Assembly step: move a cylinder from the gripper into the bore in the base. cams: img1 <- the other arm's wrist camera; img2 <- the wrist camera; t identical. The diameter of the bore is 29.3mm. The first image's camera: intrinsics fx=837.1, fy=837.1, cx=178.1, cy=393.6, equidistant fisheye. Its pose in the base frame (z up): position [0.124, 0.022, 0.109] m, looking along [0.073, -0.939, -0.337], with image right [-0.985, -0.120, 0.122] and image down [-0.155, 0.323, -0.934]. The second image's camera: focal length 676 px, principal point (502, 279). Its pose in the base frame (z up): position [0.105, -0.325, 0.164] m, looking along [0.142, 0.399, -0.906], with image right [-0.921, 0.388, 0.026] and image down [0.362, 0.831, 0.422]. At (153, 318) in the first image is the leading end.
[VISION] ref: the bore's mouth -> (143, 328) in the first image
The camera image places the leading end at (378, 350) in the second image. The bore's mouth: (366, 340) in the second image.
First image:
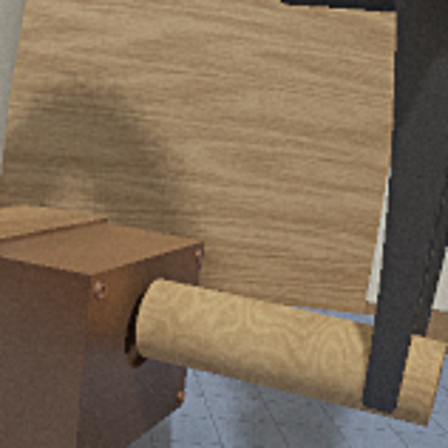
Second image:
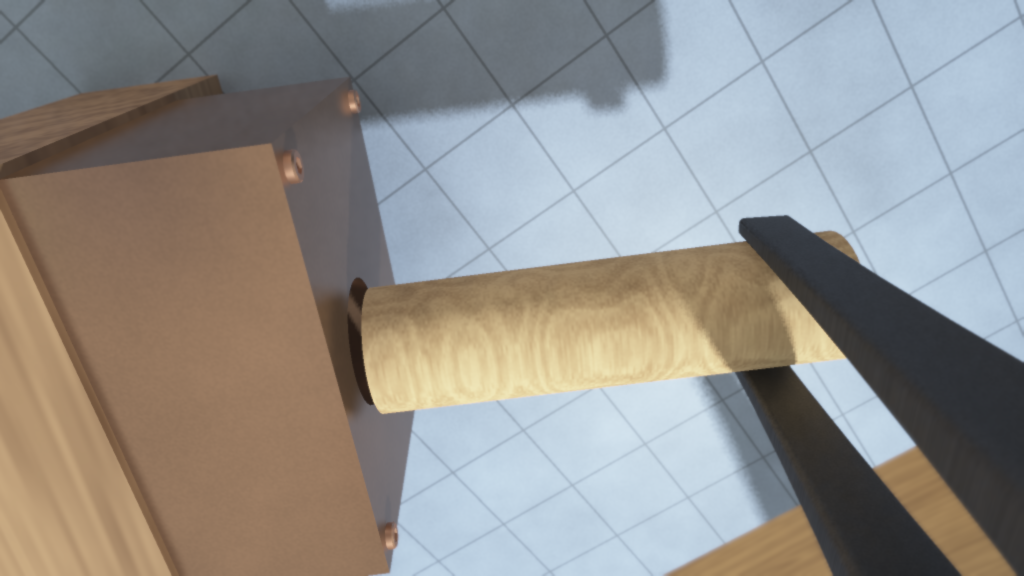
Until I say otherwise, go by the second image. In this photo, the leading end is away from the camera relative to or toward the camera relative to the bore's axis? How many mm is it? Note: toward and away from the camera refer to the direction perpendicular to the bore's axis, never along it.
toward, 4.0 mm
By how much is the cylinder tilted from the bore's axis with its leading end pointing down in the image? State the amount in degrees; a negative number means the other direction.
0
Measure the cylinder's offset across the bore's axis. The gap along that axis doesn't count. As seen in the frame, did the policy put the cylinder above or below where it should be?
Below
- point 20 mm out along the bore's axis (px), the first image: (195, 340)
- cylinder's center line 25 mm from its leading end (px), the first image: (219, 333)
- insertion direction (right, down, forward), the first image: [-0.92, -0.24, 0.32]
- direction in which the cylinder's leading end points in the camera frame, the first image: [-0.92, -0.24, 0.32]
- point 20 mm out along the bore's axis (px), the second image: (452, 329)
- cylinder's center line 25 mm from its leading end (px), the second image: (489, 336)
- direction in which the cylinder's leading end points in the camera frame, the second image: [-0.99, 0.12, 0.03]
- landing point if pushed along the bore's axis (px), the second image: (362, 351)
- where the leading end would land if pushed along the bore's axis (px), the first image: (144, 316)
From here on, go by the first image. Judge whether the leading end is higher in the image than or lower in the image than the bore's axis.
higher
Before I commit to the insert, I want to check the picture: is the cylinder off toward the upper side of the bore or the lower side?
It's off toward the upper side in the picture.
